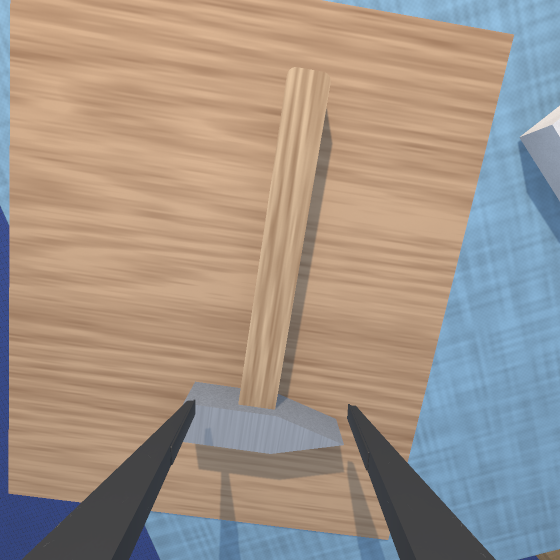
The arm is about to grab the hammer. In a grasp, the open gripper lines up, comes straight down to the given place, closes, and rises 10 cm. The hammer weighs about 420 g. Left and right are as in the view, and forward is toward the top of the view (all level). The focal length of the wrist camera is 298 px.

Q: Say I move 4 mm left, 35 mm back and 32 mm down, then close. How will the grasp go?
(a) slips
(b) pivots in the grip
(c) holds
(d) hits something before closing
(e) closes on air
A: d

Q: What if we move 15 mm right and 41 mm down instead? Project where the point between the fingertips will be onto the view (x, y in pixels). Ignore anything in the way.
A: (295, 371)

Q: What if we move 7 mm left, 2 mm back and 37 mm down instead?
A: (261, 377)

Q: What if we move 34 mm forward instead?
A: (271, 347)

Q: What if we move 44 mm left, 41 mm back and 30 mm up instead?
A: (170, 534)
